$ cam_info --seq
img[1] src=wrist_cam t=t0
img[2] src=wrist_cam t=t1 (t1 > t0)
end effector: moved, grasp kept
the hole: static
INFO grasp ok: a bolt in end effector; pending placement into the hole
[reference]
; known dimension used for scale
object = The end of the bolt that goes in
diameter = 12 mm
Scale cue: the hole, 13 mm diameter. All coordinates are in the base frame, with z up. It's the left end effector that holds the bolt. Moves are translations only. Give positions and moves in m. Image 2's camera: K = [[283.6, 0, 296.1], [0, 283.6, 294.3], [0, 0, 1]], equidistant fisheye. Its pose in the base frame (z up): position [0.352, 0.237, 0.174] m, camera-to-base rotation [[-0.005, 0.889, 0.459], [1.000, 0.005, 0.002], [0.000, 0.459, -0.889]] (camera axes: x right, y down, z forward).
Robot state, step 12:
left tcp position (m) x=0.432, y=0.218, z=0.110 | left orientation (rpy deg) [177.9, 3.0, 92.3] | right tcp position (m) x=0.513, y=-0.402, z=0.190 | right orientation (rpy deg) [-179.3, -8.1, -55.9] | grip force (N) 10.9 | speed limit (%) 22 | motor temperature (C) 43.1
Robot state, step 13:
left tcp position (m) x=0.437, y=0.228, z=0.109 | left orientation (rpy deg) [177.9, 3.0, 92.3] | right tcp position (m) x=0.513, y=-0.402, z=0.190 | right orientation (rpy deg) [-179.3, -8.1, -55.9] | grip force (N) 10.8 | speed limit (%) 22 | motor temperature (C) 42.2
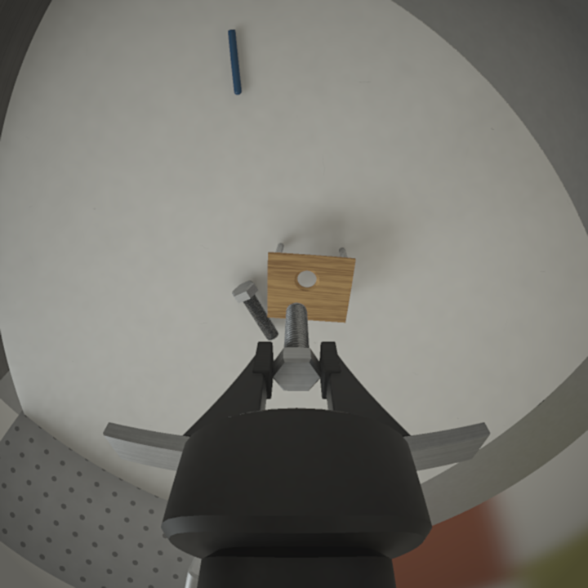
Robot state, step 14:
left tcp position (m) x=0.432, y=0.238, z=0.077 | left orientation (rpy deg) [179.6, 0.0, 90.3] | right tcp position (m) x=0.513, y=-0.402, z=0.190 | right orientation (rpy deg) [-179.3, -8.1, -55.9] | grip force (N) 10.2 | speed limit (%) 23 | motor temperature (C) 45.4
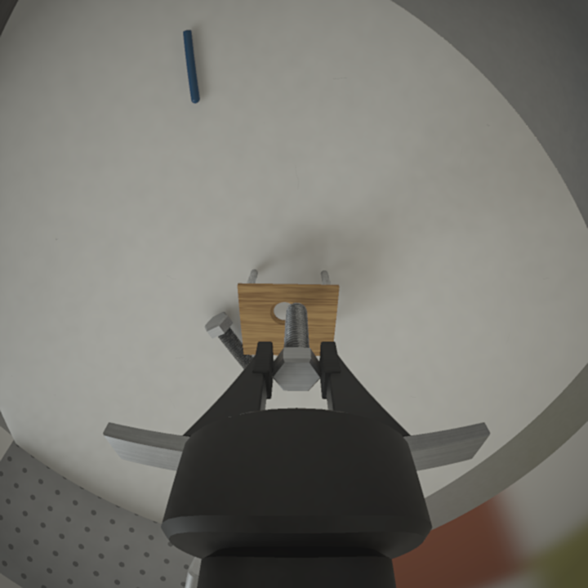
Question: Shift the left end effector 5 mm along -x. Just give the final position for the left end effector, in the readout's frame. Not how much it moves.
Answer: x=0.427, y=0.238, z=0.077
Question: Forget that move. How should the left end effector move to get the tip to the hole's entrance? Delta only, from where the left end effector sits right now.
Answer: x=0.005, y=-0.007, z=-0.006
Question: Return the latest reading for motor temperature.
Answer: 45.4 C
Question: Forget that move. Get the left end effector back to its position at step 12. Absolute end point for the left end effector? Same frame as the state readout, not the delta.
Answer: x=0.432, y=0.218, z=0.110
